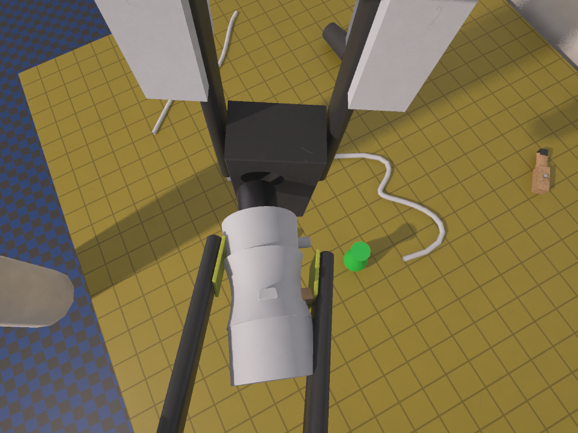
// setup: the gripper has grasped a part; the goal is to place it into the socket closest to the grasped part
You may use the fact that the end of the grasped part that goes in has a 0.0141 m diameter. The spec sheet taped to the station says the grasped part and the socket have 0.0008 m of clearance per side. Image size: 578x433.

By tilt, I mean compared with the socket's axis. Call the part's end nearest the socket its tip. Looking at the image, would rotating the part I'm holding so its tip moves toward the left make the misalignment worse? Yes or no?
Yes
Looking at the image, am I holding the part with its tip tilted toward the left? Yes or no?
Yes
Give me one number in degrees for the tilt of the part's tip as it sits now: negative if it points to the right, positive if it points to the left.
+7.1°
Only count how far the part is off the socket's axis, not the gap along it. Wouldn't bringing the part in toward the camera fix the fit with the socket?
Yes
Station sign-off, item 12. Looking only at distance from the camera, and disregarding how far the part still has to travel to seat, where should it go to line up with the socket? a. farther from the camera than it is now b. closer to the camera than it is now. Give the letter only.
b
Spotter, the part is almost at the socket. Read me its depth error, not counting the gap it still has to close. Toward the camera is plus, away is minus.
-2.5 mm
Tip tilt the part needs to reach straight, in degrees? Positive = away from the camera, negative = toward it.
-13.1°
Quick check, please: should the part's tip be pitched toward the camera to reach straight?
Yes
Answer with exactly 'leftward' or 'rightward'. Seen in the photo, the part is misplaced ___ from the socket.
leftward
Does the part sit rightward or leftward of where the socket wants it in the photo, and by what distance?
Leftward, 2.1 mm
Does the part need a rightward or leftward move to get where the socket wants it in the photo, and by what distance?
Rightward, 2.1 mm
